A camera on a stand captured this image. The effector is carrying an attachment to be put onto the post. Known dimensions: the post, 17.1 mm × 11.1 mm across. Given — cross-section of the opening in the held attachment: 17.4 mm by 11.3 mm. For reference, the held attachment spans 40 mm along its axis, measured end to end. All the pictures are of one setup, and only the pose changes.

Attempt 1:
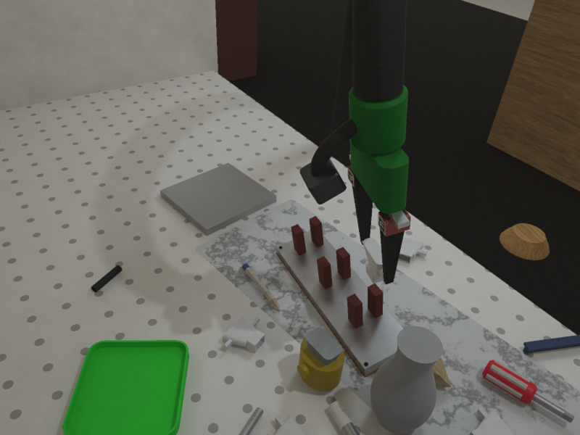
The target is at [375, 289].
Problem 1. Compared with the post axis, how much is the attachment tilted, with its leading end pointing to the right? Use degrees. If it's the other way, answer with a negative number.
0

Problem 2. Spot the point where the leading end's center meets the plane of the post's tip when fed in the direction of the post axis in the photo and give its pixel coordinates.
[375, 291]

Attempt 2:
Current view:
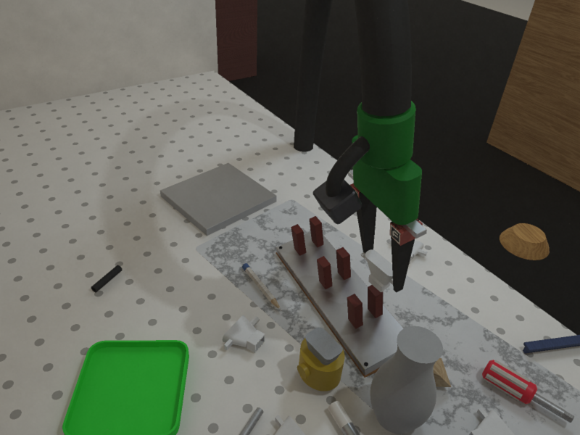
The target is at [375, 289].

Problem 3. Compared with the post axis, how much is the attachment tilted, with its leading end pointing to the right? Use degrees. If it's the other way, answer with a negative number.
-3

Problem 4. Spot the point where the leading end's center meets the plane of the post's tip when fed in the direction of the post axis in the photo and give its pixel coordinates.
[379, 291]

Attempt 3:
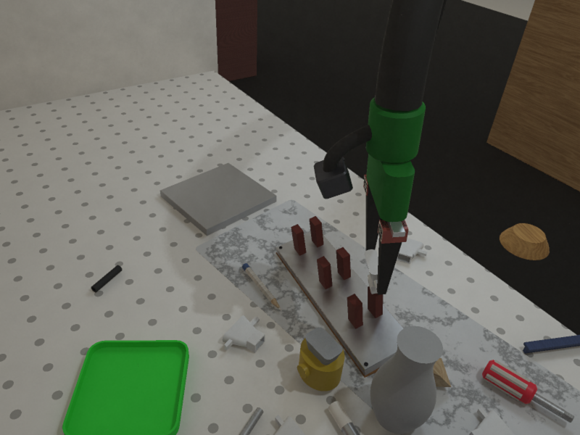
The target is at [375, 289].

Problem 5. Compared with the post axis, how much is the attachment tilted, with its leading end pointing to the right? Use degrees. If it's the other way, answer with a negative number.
5

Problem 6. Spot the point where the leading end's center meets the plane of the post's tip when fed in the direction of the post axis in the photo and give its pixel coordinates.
[376, 290]

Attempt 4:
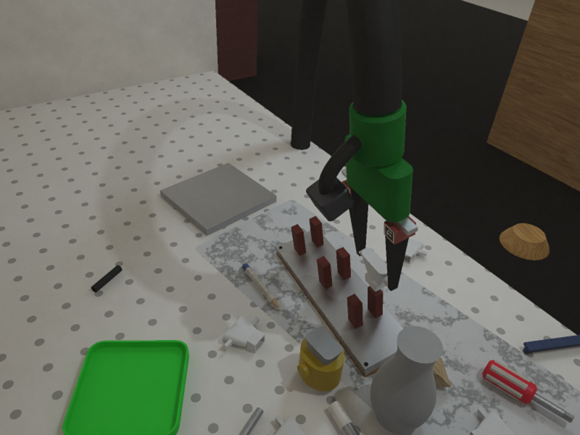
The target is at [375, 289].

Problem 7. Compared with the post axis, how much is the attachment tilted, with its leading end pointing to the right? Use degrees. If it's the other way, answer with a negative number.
0

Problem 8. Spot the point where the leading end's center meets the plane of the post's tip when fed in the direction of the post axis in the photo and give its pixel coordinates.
[375, 289]

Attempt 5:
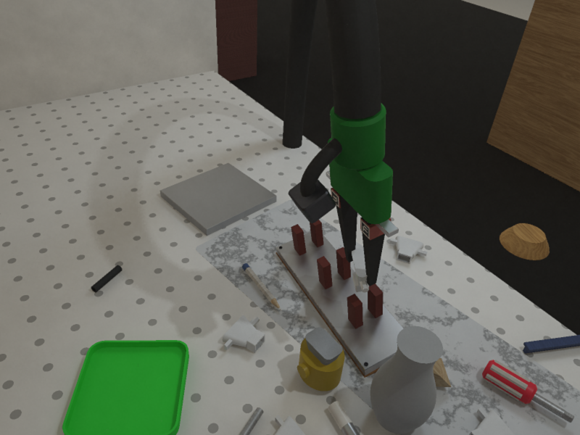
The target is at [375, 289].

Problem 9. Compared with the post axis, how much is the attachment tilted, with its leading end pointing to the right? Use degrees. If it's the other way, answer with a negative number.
0

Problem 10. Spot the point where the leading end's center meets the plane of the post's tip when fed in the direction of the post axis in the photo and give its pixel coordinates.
[360, 288]

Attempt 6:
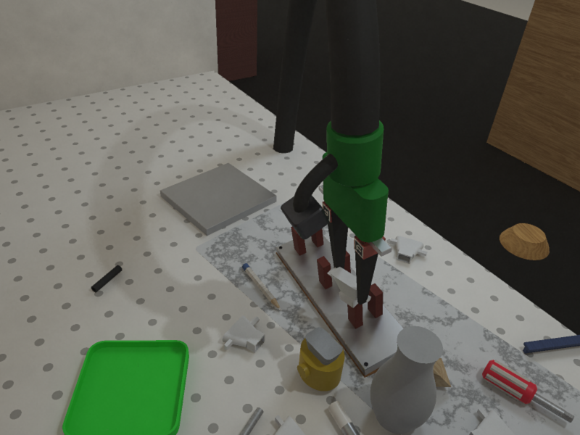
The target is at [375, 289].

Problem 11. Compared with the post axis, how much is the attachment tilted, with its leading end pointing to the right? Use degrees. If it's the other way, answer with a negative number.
3

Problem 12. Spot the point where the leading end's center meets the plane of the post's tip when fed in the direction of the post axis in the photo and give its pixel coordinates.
[350, 301]
